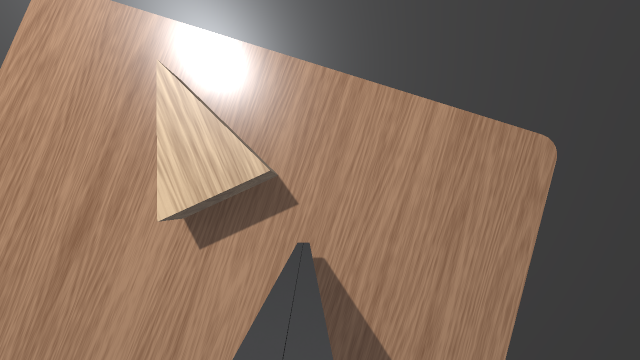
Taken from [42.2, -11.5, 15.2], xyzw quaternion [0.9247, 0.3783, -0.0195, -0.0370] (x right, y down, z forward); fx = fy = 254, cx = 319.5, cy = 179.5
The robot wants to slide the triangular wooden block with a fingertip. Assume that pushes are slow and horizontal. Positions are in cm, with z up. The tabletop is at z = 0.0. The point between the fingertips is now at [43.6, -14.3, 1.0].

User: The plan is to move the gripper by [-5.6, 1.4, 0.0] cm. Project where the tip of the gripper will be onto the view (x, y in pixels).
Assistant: [251, 165]

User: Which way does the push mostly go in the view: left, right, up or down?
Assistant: up

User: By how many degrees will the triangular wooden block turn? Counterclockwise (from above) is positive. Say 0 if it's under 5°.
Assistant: 17

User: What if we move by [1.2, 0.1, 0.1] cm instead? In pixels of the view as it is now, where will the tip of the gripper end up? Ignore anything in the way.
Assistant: [320, 269]
